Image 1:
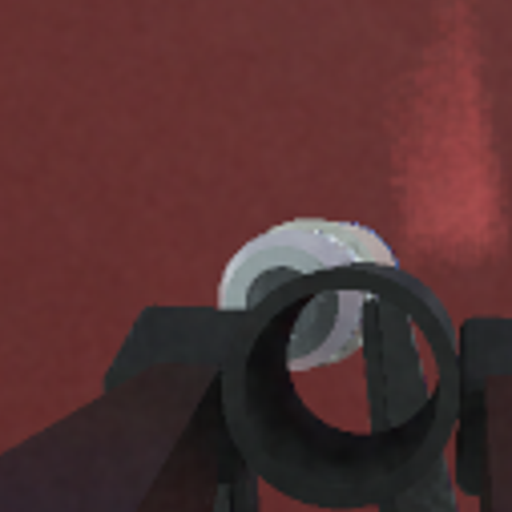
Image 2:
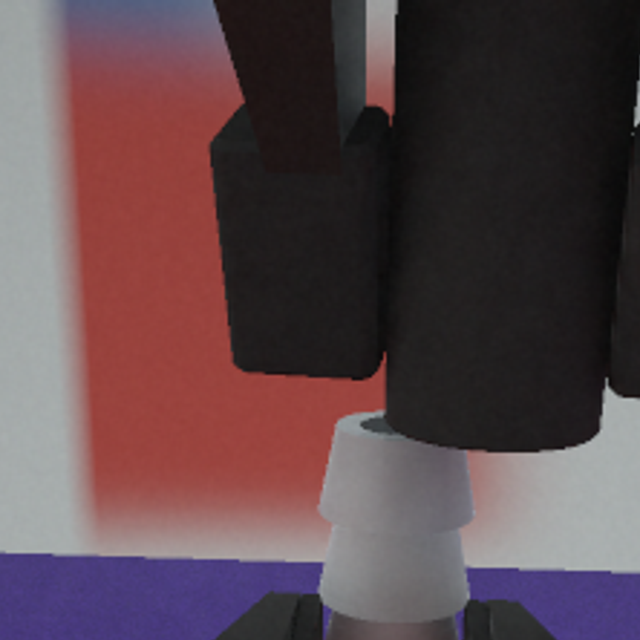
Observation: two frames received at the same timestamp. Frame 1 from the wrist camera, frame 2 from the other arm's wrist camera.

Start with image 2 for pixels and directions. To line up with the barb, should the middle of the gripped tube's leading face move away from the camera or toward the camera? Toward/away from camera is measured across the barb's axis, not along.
away
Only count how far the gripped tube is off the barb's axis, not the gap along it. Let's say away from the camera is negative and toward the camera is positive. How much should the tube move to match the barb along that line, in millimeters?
-5 mm
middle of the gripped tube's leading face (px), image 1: (364, 355)
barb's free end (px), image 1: (281, 303)
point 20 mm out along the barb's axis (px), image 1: (256, 313)
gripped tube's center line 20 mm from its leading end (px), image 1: (351, 373)
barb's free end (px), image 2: (399, 425)
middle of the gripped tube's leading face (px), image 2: (491, 425)
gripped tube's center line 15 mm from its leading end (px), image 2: (507, 201)
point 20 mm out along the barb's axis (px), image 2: (410, 136)
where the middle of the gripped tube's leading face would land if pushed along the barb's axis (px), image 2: (490, 445)
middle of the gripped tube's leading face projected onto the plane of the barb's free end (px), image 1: (365, 354)
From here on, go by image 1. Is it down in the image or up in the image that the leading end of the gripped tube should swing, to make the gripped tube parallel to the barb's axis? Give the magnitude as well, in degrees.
0.0 deg
